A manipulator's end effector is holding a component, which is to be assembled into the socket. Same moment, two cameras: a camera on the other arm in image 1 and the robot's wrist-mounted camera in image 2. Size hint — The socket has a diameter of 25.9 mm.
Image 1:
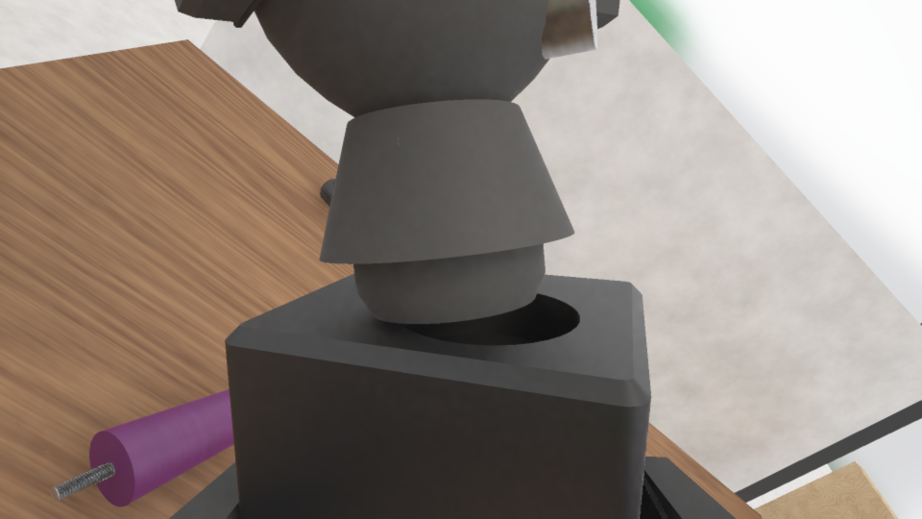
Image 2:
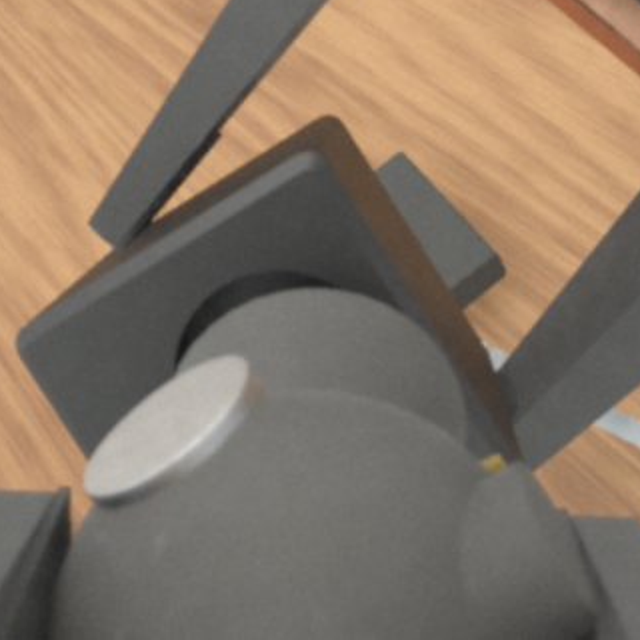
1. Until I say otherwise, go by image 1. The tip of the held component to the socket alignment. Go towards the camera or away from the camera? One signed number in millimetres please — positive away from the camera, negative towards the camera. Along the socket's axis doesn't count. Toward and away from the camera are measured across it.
1.8

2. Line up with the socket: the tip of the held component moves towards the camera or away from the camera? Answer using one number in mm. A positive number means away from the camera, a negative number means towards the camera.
1.8

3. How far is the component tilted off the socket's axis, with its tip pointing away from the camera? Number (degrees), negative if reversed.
-5

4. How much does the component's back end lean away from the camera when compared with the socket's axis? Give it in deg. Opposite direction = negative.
5

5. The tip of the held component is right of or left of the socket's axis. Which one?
Left

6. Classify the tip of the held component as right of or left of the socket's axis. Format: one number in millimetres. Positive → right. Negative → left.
-4.6

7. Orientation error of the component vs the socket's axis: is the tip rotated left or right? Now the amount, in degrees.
7° right

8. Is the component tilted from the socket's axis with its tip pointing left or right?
Right
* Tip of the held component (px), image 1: (453, 302)
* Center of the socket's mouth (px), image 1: (486, 311)
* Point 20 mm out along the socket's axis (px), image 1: (490, 166)
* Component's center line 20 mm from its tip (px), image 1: (437, 154)
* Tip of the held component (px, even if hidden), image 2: (317, 394)
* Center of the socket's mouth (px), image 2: (279, 375)
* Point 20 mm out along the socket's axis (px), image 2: (261, 441)
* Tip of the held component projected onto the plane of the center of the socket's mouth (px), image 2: (318, 389)
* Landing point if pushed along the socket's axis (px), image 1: (453, 314)
